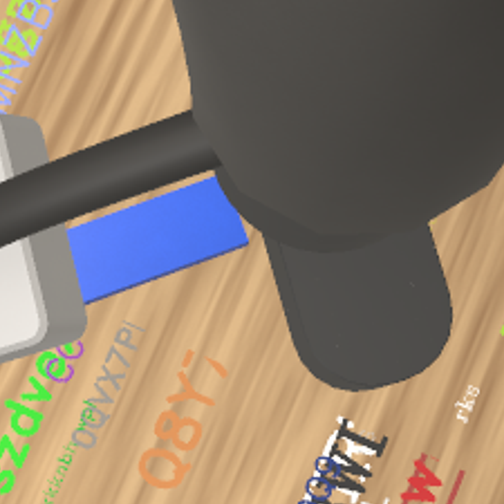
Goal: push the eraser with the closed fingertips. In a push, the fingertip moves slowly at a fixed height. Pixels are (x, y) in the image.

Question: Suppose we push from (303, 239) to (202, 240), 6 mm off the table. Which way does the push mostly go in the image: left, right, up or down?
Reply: left

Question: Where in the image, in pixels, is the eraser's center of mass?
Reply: (149, 241)

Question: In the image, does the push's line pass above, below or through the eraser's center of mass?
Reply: Through it

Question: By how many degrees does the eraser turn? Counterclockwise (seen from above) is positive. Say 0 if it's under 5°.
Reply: 0
